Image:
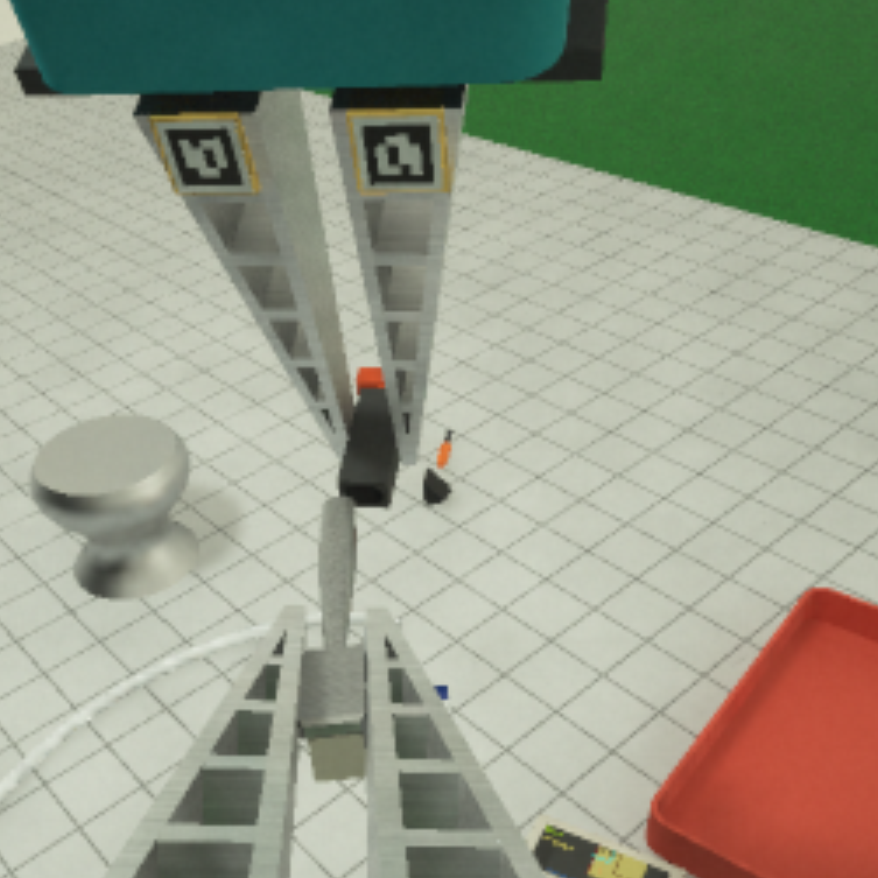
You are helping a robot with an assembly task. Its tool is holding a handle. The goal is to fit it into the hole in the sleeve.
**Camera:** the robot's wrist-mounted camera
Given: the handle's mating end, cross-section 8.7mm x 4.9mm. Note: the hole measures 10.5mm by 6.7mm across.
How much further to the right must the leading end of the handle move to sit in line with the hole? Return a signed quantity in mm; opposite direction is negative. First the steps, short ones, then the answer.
Leading end at (338, 501), hole at (363, 494)
Gap along the axis ≈ 4.2 mm
Pushed straight in, it lands at (341, 489)
Its miss has a component of 22.4 px to the left
Scale that way ≈ 3.82 px/mm
Offset = 22.4 / 3.82 = 5.9 mm
Answer: 5.9

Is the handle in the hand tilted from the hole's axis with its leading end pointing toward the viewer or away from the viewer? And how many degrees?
31° away

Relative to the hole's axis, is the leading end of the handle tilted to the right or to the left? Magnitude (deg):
4° left
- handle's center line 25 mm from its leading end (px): (337, 535)
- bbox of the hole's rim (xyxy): [343, 485, 383, 504]
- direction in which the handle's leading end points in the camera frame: [-0.01, -0.43, 0.90]
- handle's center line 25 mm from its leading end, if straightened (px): (319, 576)
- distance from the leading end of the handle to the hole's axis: 5.9 mm
